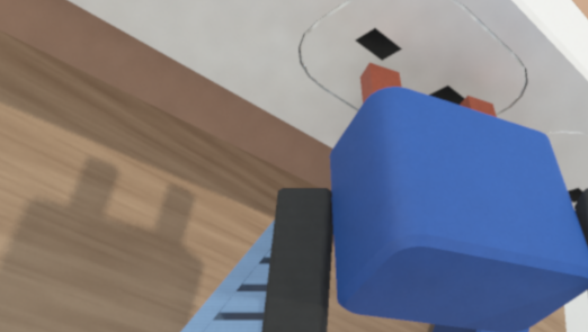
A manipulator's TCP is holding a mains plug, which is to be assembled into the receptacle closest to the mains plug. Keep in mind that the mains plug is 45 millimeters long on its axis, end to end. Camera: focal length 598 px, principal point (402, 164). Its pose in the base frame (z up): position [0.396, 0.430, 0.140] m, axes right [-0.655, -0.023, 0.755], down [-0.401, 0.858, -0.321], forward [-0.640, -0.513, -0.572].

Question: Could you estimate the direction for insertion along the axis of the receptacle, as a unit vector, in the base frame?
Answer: [0.01, -1.00, 0.00]
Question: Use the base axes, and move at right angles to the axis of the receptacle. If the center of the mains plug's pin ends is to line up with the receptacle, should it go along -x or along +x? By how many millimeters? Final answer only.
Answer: 1.4 mm +x
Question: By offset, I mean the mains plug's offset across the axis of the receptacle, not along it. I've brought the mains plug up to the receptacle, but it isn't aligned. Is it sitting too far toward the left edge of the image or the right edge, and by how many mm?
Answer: The right edge, 2.6 mm
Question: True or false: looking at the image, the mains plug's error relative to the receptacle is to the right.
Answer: True
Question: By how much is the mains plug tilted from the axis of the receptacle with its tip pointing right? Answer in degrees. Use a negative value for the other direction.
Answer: -7.7
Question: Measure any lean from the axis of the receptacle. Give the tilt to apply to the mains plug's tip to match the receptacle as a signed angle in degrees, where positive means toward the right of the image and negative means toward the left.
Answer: +7.7°
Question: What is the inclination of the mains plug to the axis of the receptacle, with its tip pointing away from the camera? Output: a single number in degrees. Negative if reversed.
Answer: 7.9
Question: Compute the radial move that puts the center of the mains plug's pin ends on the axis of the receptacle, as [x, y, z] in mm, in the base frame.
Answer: [1.4, 0.0, -2.2]
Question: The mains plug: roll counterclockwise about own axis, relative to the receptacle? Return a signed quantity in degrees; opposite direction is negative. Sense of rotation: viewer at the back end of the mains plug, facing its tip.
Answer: 19.5
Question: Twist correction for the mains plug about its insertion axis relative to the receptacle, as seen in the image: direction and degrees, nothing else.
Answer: clockwise 19.5°
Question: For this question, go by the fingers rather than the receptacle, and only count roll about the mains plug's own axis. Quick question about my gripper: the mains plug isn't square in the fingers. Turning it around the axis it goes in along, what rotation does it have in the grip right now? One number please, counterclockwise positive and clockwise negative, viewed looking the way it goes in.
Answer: -29.1°
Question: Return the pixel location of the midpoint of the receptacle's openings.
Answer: (415, 73)
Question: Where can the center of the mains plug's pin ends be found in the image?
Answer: (428, 89)
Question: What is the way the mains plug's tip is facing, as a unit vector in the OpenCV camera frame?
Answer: [-0.11, -0.78, 0.62]
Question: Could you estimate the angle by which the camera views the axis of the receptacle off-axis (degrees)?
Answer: 50.9
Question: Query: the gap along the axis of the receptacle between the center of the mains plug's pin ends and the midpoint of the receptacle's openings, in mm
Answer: 4.3
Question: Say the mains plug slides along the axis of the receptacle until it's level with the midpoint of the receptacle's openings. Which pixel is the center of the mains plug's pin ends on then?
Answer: (428, 72)
